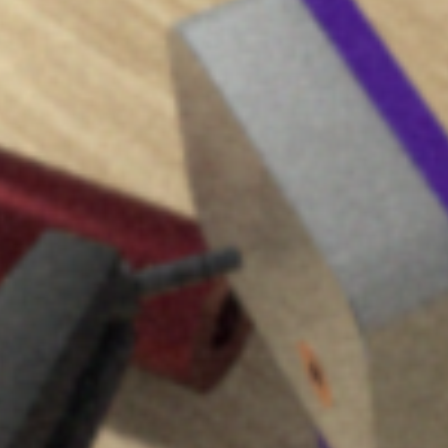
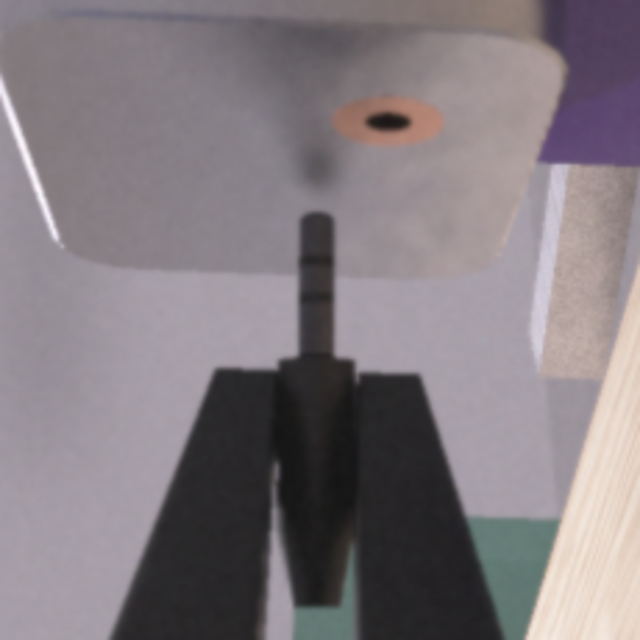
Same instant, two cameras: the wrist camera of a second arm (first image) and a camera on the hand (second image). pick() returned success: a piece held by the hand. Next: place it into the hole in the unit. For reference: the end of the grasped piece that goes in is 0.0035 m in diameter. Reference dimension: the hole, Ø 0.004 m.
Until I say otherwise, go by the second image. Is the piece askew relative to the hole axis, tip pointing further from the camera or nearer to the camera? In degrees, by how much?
11° nearer
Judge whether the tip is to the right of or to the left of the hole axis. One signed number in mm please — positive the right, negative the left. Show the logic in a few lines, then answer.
Tip at [317, 214], hole at [388, 121]
Gap along the axis ≈ 1.6 mm
Pushed straight in, it lands at [317, 198]
Its miss has a component of 68.5 px to the left
Scale that way ≈ 11.08 px/mm
Offset = 68.5 / 11.08 = 6.2 mm
Answer: -6.2
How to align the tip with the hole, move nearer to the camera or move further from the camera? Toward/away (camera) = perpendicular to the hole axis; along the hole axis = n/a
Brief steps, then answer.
The second image: tip at [317, 214], hole at [388, 121]
The first image: tip at [240, 256], hole at [315, 374]
Let g be the gap along the axis, d the offset away from the second image's camera, and s the offset to the right in the second image
s ≈ -6.2 mm
In the second image it looks 8.8 mm out along the axis: 0.9 g + 0.43 d + 0.01 s = 8.8
In the first image it looks -17.7 mm across the axis (down is positive): -0.82 d + 0.57 s = -17.7
Solving: g = 1.6 mm, d = 17.3 mm
Answer: Nearer
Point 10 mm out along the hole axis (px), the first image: [244, 406]
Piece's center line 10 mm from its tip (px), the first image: [164, 278]
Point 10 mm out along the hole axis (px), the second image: [386, 231]
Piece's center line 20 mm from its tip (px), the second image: [316, 424]
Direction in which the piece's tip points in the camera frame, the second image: [0.00, -0.99, 0.13]
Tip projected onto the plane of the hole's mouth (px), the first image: [252, 251]
